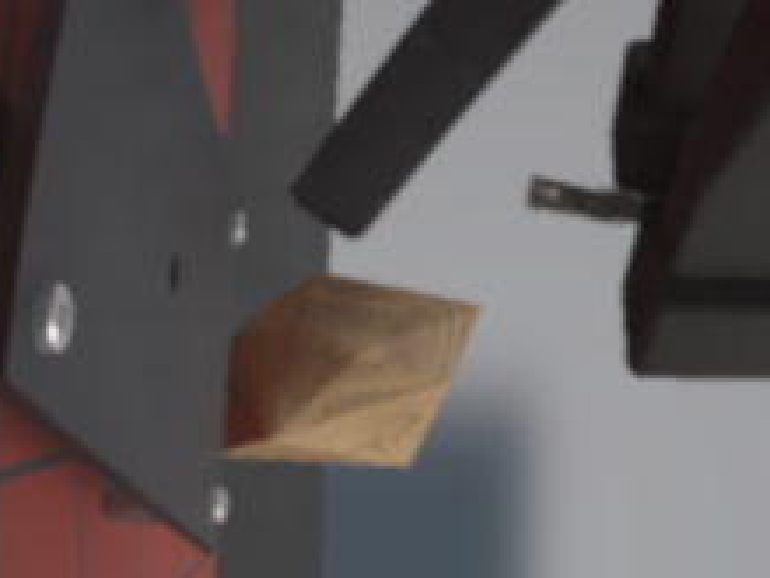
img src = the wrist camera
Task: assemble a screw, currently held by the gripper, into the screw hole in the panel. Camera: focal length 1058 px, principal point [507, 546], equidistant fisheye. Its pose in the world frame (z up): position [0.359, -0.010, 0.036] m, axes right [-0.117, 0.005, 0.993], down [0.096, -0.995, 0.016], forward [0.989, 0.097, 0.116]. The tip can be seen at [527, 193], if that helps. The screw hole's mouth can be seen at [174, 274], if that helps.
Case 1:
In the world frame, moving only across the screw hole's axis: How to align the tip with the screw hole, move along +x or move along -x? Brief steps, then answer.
Move toward the bottom of the picture ≈ 8.5 mm, along [0.38, -0.92, 0.00]
Move to the far side ≈ 7.0 mm, along [0.92, 0.38, 0.00]
x: 8.5 × 0.38 + 7.0 × 0.92 = 9.7 mm
Answer: +x
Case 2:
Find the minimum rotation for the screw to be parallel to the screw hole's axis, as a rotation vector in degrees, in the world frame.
[-9, 8, 0]
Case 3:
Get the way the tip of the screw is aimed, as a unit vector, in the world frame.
[0.13, 0.15, -0.98]
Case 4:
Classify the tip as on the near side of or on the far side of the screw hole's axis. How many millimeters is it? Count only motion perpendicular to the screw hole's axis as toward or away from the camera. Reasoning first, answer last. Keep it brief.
Tip at [527, 193], screw hole at [174, 274]
Gap along the axis ≈ 34.0 mm
Pushed straight in, it lands at [161, 186]
Its miss has a component of 14.9 px to the near side
Scale that way ≈ 2.14 px/mm
Offset = 14.9 / 2.14 = 7.0 mm
Answer: 7.0 mm to the near side
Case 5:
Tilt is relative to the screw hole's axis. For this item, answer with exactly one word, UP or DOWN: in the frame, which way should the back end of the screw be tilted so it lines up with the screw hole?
UP
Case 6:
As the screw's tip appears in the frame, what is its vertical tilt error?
Tip tilted up
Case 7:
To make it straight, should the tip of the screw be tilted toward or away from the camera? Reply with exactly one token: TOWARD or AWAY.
TOWARD
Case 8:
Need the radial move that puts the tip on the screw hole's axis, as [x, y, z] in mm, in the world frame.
[9.7, -5.2, 0.0]
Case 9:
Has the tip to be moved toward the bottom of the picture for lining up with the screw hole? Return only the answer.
yes
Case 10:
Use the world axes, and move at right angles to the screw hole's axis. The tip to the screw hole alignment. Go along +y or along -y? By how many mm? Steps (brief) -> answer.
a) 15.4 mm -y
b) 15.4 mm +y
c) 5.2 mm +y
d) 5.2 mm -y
Move toward the bottom of the picture ≈ 8.5 mm, along [0.38, -0.92, 0.00]
Move to the far side ≈ 7.0 mm, along [0.92, 0.38, 0.00]
y: 8.5 × -0.92 + 7.0 × 0.38 = -5.2 mm
Answer: d
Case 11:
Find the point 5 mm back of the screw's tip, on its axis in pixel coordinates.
[581, 201]
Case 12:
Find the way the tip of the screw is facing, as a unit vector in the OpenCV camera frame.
[-0.99, -0.16, 0.03]
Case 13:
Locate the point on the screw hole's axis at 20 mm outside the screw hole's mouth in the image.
[373, 275]
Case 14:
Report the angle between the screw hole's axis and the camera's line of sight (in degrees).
78
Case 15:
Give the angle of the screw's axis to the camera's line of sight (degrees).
86
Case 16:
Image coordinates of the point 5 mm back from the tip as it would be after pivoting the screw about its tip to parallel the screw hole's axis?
[581, 196]
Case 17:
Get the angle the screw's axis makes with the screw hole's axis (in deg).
12
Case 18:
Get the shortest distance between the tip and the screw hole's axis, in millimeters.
11.0
